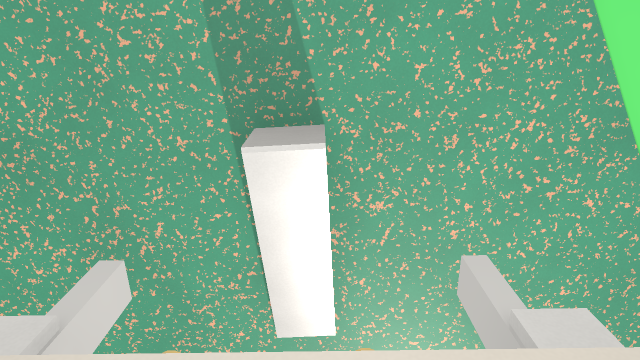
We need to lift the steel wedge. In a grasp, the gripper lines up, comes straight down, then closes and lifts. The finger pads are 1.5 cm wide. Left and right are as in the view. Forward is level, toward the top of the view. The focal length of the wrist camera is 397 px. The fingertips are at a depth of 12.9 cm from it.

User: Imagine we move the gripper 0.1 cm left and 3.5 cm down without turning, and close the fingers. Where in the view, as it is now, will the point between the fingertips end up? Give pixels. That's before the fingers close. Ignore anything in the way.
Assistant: [295, 227]

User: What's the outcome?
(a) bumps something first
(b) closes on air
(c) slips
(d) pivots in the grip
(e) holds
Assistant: e
